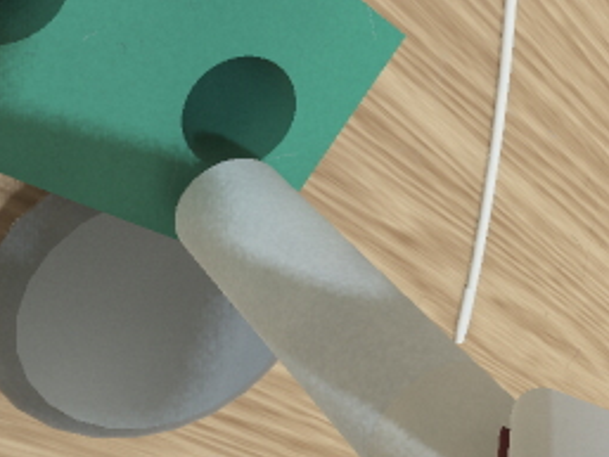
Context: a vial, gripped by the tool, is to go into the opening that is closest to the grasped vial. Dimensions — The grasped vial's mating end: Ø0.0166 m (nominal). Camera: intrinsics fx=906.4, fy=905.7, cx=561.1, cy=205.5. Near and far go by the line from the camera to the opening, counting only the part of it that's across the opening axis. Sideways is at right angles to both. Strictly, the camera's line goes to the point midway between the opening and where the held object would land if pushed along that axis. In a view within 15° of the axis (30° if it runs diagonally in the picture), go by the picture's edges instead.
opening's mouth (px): [241, 113]
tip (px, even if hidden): [228, 205]
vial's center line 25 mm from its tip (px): [315, 298]
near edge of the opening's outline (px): [202, 75]
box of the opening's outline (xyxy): [181, 56, 296, 168]
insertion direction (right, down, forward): [-0.68, -0.45, 0.58]
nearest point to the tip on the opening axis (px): [254, 124]
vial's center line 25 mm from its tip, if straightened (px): [319, 292]
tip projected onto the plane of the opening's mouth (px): [216, 193]
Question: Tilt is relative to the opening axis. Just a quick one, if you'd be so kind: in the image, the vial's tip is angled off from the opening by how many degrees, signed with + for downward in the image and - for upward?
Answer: -2°
